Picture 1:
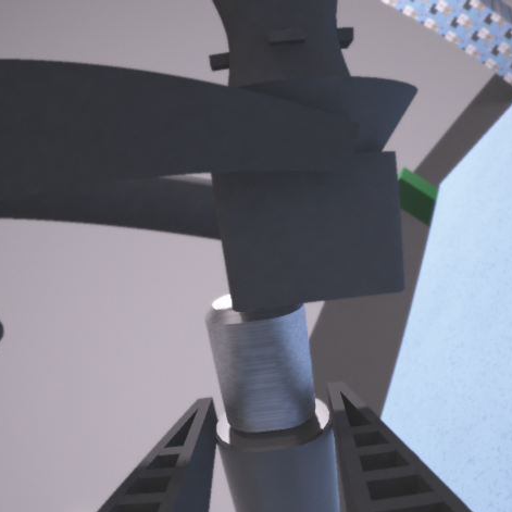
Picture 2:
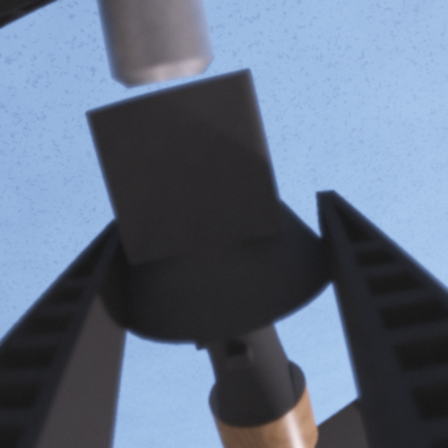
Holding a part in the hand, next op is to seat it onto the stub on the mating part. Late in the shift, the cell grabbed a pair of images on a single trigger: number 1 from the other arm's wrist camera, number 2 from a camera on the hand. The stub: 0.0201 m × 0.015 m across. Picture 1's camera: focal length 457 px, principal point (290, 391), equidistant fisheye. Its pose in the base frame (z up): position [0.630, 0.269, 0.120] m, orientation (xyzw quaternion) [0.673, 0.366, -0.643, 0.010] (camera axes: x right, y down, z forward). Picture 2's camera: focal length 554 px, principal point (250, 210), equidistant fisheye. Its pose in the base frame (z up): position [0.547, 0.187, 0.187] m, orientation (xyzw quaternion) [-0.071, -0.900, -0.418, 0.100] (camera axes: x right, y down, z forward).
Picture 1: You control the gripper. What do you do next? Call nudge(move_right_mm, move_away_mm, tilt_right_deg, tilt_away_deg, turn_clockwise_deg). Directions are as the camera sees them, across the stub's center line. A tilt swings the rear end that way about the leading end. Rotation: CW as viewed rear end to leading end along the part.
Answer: nudge(-12.2, 0.0, 0, -3, 2)
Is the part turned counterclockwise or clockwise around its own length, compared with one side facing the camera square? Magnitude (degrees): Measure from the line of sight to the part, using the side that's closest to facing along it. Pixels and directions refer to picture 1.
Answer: 5° counterclockwise
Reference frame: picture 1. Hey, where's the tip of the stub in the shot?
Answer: (252, 298)
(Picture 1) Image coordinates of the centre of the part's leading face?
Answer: (312, 284)
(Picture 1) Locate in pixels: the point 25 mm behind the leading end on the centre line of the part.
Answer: (298, 157)
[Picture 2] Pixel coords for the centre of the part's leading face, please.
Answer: (177, 85)
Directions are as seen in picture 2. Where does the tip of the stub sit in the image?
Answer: (166, 80)
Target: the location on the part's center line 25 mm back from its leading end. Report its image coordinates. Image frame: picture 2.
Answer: (212, 223)
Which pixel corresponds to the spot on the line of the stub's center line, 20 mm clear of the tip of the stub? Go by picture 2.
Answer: (192, 208)
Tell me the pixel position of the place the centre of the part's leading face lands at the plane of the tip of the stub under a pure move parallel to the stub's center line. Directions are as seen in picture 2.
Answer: (175, 79)
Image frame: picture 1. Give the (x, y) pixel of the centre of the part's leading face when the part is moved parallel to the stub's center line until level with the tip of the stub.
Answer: (313, 290)
